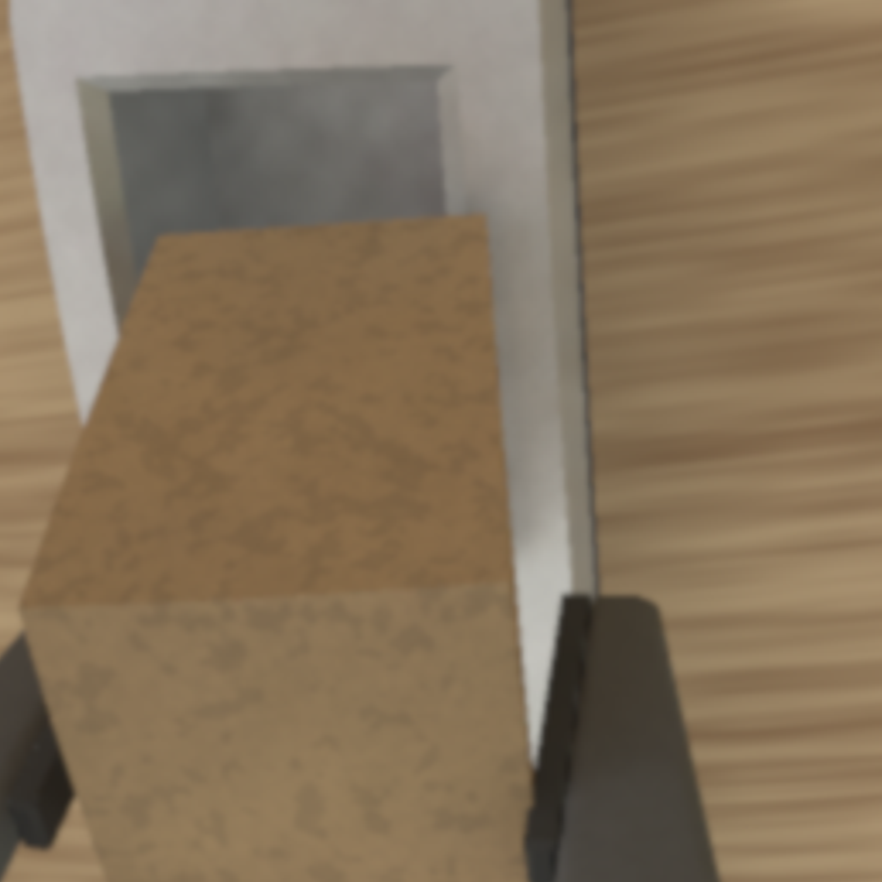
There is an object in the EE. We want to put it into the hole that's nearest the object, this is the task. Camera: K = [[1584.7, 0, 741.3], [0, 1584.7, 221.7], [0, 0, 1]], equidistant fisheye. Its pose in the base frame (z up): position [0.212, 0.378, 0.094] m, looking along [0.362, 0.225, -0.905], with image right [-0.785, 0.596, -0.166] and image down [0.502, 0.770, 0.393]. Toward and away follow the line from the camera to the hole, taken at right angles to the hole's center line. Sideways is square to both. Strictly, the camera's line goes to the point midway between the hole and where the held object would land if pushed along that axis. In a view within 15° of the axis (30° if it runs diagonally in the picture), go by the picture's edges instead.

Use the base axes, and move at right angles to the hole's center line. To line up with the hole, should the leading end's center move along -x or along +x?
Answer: -x
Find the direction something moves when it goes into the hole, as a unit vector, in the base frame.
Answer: [0.16, -0.12, -0.98]
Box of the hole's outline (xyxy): [100, 88, 468, 494]
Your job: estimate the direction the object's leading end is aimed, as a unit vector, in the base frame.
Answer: [0.26, -0.20, -0.94]
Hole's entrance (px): (287, 306)
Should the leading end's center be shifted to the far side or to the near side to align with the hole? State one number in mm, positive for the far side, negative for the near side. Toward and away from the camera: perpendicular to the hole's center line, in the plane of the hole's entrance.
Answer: -6.4
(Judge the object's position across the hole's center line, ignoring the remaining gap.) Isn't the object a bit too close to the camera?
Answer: No
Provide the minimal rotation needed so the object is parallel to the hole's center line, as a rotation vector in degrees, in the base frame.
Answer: [4, 6, 0]
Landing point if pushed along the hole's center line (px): (352, 402)
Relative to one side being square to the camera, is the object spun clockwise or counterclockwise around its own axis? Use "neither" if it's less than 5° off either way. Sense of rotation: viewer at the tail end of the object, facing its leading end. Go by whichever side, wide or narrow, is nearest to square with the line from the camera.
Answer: Counterclockwise
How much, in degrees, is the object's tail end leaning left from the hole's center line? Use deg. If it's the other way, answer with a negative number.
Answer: -7
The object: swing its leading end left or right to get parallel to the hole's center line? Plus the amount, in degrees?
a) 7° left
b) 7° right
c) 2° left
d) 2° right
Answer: b
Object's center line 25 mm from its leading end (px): (329, 595)
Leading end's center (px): (345, 422)
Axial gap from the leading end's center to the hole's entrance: 3.5 mm
